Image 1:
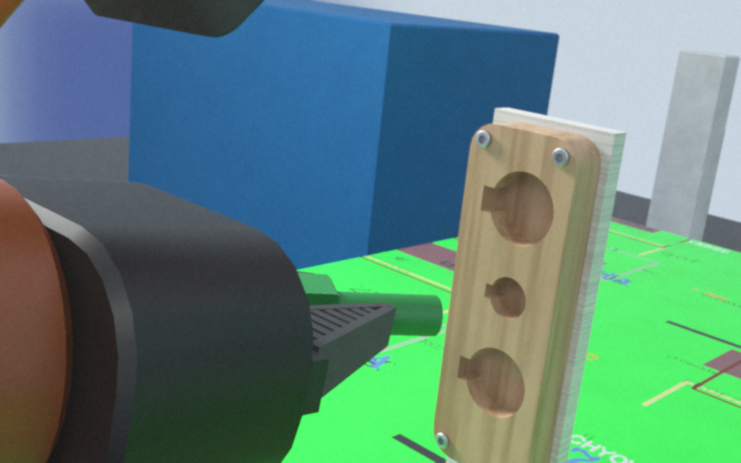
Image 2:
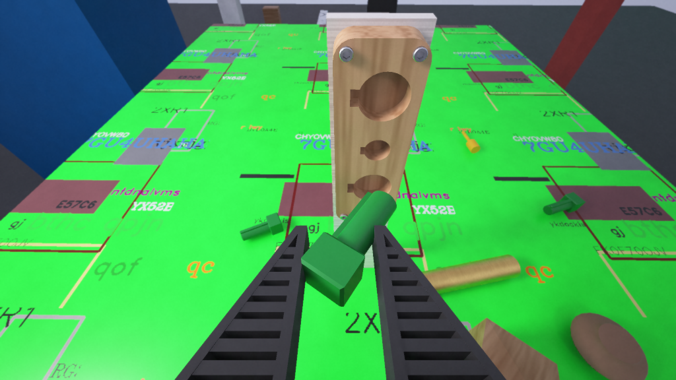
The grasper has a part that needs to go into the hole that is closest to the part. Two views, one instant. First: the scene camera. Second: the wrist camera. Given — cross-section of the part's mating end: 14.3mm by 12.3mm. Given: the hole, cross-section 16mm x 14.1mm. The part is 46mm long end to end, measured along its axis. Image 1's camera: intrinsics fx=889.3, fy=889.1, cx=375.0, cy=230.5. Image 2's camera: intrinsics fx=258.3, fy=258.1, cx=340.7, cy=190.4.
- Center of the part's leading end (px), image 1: (437, 315)
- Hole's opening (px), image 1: (507, 298)
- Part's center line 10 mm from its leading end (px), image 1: (404, 314)
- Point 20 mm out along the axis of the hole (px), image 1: (469, 310)
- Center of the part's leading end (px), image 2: (384, 200)
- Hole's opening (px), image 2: (377, 150)
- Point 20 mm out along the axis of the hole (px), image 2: (380, 177)
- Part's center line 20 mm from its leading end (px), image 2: (360, 232)
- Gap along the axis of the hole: 35.9 mm
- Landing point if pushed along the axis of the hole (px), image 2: (377, 148)
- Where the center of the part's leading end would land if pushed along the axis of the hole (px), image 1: (507, 294)
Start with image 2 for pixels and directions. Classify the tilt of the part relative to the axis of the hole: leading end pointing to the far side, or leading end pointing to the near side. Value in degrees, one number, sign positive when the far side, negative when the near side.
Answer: 9
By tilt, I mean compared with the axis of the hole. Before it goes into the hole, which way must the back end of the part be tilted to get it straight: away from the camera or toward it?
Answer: The back end must be tilted 9° away from the camera.
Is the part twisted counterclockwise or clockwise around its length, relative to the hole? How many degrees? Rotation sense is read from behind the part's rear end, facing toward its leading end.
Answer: 0 deg
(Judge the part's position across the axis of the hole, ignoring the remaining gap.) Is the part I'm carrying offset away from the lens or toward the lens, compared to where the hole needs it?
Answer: It's offset toward the lens.
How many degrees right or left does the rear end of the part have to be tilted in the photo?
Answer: 33° right.
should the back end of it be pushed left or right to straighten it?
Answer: right
